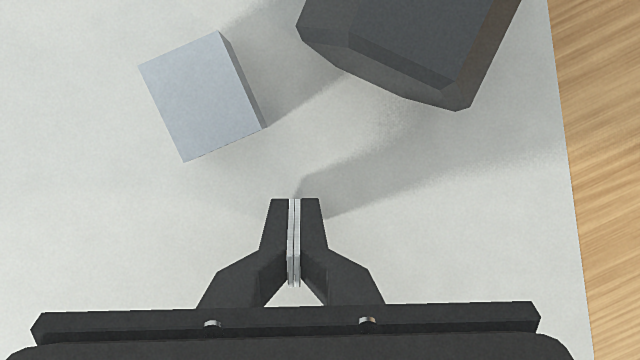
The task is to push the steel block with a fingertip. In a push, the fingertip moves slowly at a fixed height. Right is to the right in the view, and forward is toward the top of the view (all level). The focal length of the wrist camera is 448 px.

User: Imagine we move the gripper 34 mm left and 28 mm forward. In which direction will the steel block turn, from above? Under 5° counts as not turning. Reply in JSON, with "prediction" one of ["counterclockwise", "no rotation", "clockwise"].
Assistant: {"prediction": "clockwise"}

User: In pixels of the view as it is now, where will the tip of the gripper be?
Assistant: (194, 131)

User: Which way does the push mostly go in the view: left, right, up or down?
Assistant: left

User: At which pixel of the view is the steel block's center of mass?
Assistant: (208, 99)

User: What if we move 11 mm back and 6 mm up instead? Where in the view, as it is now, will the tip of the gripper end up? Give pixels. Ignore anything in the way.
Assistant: (295, 247)

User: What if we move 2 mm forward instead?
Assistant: (295, 207)

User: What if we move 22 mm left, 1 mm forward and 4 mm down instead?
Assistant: (234, 208)

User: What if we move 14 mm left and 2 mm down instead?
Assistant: (254, 212)
